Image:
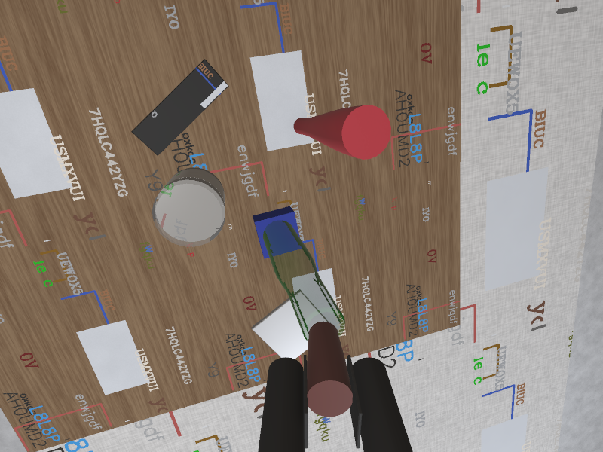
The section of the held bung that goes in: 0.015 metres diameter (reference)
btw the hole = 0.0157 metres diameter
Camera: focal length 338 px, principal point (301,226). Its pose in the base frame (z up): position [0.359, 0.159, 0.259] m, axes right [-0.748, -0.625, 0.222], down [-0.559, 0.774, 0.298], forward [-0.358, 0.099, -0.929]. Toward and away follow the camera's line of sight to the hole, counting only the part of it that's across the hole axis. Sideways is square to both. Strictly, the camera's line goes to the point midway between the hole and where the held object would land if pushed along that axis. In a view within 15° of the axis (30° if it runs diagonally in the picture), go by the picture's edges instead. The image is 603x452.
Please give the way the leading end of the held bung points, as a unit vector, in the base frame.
[-0.16, -0.16, -0.97]
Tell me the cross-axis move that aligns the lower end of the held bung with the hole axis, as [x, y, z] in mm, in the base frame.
[-1.5, -1.1, 0.0]
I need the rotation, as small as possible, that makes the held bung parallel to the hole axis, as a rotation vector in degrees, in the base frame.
[9, -9, 0]
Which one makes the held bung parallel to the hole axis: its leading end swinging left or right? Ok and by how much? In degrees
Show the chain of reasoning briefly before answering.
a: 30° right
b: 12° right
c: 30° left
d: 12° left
Leading end at (323,333)
30 mm back along its center line: (328,386)
If it were straight, that would be at (347,383)
The difference has a component of 18.0 px left
At about 2.83 px/mm, that's 18.0 / 2.83 = 6.4 mm
Its rear end leans asin(6.4 / 30) = 12° that way, so its leading end points right
Final answer: d
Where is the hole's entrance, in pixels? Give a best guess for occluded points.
(324,327)
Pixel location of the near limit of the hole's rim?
(318,314)
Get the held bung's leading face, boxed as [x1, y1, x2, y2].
[308, 321, 337, 345]
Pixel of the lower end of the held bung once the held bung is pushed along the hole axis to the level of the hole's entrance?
(320,327)
